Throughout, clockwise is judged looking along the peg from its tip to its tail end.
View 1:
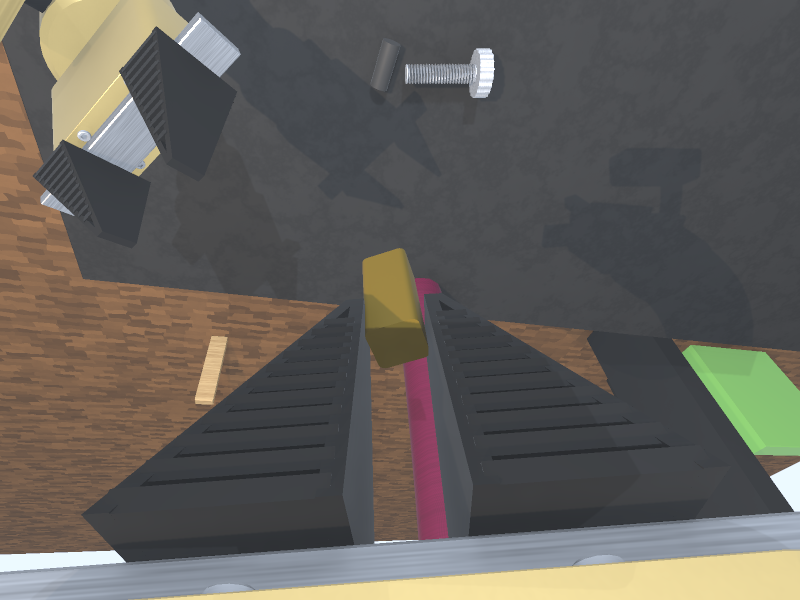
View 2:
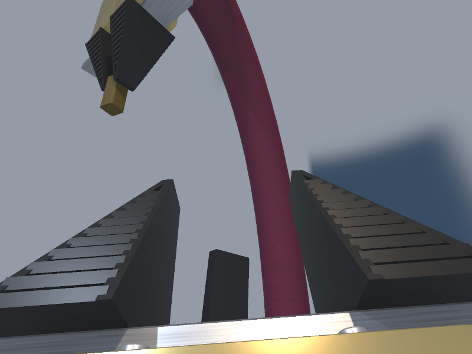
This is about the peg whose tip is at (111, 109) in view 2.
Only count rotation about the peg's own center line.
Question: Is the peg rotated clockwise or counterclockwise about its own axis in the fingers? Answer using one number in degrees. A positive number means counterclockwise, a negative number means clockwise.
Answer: -14
